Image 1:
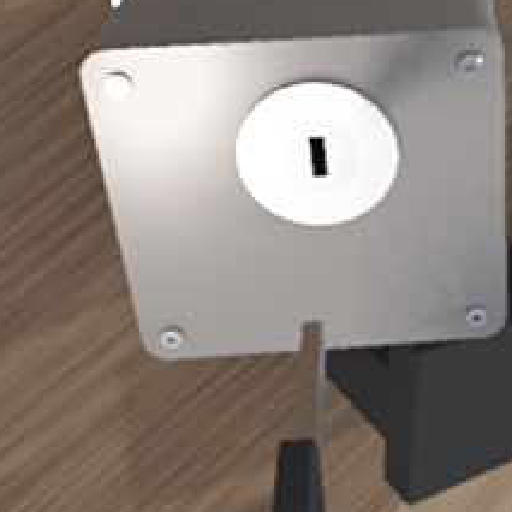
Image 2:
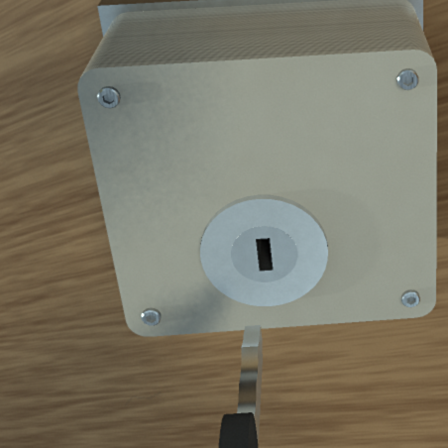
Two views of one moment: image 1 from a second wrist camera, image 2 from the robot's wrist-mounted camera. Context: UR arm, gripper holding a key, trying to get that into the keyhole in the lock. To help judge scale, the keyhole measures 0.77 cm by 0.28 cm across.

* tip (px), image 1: x=315, y=328
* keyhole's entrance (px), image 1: x=318, y=156
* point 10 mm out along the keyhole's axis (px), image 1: x=316, y=187
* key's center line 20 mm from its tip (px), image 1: x=309, y=433
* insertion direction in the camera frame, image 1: [-0.07, -0.51, 0.86]
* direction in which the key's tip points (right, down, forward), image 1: [-0.07, -0.53, 0.85]
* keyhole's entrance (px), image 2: x=264, y=254
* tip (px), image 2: x=253, y=331
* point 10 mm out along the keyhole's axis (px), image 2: x=263, y=282
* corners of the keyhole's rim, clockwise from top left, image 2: x=255, y=238, x=269, y=237, x=273, y=270, x=259, y=271
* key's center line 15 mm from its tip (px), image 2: x=249, y=391
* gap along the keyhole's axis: 35.2 mm
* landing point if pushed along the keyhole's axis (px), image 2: x=260, y=221
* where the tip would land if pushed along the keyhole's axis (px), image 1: x=323, y=197
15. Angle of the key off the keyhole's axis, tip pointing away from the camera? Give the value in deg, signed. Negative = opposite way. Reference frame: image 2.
1
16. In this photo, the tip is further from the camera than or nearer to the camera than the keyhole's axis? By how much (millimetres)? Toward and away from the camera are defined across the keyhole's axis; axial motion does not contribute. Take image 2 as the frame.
7.6 mm nearer
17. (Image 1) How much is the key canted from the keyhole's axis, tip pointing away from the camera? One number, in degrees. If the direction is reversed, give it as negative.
-1
